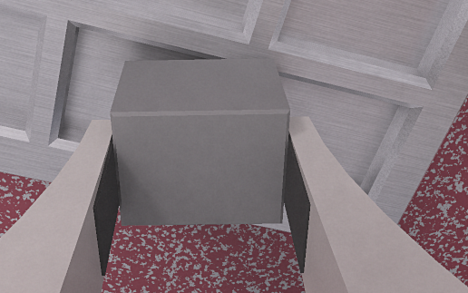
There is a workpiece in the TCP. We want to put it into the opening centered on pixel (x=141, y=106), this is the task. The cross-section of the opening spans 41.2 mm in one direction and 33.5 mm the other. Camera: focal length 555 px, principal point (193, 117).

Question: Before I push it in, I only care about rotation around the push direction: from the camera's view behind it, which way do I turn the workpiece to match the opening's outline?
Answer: Clockwise
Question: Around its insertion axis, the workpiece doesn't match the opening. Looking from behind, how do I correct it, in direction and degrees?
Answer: Clockwise by 16°
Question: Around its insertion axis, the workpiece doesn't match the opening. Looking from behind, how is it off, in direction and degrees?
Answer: Counter-clockwise by 16°
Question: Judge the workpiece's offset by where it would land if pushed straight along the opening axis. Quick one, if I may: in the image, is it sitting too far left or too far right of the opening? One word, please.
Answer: right
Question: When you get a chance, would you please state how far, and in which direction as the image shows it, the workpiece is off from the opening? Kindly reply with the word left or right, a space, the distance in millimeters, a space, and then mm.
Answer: right 15.7 mm
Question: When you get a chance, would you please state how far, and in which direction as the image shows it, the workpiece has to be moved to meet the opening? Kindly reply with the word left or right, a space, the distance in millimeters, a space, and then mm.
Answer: left 15.7 mm
